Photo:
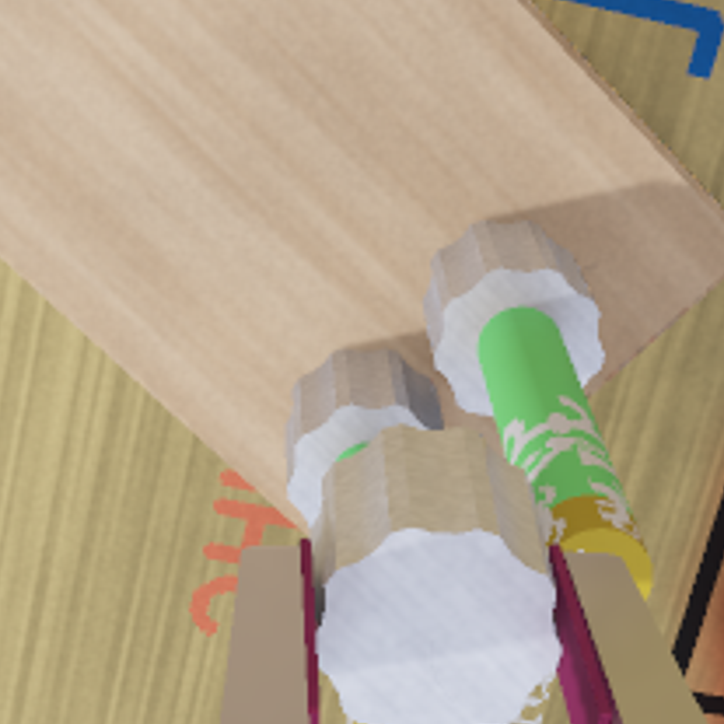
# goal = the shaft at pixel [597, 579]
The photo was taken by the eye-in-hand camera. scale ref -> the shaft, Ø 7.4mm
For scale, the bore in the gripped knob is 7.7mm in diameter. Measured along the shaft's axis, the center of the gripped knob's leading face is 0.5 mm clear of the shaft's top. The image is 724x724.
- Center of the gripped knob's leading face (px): (424, 523)
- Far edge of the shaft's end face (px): (609, 626)
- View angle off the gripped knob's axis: 28 degrees
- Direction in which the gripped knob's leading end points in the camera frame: [-0.05, -0.41, 0.91]
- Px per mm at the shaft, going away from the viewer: 13.3
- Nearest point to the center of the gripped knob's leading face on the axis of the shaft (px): (598, 582)
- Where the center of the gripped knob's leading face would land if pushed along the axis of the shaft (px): (423, 520)
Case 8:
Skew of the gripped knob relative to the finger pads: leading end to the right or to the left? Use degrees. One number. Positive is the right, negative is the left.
+1
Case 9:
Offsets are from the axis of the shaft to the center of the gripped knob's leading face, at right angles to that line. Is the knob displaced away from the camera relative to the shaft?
No
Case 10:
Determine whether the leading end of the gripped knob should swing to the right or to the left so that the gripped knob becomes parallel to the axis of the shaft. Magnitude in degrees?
2 degrees left
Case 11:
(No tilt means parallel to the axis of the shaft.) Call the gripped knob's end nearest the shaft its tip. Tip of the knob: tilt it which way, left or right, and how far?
2° to the left
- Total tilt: 3 degrees
